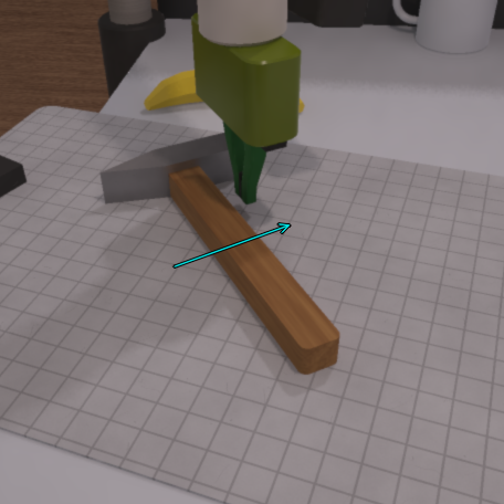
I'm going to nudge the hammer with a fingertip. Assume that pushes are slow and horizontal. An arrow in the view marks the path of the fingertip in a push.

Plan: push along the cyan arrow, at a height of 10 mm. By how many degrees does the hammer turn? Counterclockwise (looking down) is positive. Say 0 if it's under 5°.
35
